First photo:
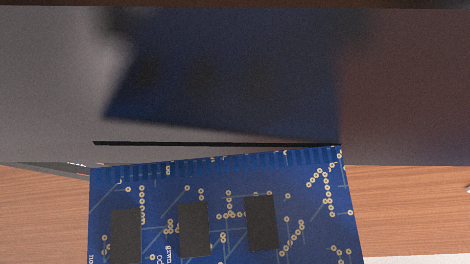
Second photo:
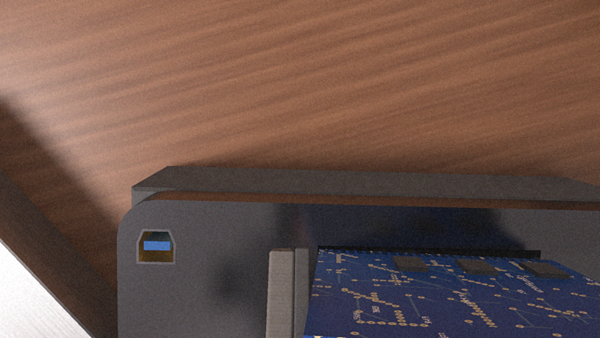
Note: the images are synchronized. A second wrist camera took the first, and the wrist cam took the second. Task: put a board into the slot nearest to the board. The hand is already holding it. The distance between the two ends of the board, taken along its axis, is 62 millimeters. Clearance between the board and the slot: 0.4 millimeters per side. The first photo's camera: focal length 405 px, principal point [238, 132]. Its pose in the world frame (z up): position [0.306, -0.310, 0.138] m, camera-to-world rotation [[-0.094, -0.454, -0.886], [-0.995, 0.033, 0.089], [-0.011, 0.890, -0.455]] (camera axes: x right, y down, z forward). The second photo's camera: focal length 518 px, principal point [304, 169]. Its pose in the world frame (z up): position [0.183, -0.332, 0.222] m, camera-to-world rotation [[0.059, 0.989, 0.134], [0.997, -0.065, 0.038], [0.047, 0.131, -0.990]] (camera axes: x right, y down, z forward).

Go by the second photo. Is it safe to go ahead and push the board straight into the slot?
Not yet. Swing the board's back end 6.2° right and 6.1° toward the bottom of the picture, pivoting on its leading end. Then slide it straight in.

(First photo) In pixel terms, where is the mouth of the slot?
[217, 144]

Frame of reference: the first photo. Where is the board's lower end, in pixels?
[216, 157]

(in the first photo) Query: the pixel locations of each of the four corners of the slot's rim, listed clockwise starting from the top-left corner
[92, 141], [341, 143], [339, 147], [95, 145]

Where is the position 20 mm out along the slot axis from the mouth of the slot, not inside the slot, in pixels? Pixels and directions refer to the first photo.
[213, 232]

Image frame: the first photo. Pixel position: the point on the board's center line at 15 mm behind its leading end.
[222, 224]

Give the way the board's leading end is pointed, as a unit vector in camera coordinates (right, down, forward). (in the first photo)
[-0.10, -0.93, 0.36]

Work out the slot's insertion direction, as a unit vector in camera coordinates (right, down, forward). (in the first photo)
[0.01, -0.89, 0.46]

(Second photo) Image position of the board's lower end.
[433, 257]

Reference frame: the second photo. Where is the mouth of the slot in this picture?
[430, 252]

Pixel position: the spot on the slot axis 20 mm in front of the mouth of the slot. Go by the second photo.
[457, 279]

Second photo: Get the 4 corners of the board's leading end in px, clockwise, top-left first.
[322, 248], [548, 259], [547, 266], [322, 255]

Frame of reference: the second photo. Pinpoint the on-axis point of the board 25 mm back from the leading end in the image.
[457, 282]

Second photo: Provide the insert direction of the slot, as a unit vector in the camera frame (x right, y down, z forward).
[-0.05, -0.13, 0.99]

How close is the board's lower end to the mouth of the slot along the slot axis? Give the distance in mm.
3 mm

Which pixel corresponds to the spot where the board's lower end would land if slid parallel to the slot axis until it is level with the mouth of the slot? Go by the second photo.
[430, 253]

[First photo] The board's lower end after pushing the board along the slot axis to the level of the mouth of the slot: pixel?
[217, 143]
